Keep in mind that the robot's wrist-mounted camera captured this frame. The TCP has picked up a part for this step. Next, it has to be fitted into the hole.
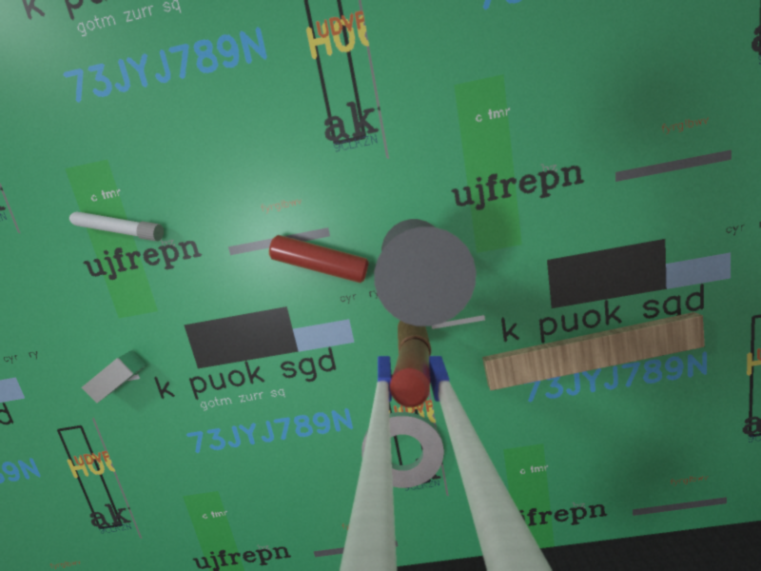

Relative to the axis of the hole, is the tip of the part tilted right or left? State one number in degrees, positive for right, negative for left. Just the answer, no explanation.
4
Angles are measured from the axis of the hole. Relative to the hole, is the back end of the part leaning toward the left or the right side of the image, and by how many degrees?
Toward the left side, 4 degrees
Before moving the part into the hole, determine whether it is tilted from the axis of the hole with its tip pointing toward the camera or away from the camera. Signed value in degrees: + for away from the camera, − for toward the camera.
10
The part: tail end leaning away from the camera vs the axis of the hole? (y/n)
No
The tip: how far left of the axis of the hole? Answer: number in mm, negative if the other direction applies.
0.5
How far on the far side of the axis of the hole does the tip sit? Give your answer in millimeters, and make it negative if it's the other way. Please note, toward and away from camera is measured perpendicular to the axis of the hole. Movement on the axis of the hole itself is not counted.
-0.8
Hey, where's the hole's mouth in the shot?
(414, 351)
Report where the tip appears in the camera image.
(414, 352)
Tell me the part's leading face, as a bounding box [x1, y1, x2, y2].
[403, 341, 425, 363]
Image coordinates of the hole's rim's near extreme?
(412, 337)
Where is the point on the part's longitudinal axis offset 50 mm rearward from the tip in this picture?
(410, 379)
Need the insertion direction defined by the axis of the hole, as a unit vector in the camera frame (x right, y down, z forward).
[0.03, -0.22, 0.97]
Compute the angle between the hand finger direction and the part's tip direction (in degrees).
14 degrees
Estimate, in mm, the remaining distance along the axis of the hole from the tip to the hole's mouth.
4.1 mm
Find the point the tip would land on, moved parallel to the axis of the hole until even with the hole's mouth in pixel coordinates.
(414, 349)
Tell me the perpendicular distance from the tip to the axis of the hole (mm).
0.9 mm
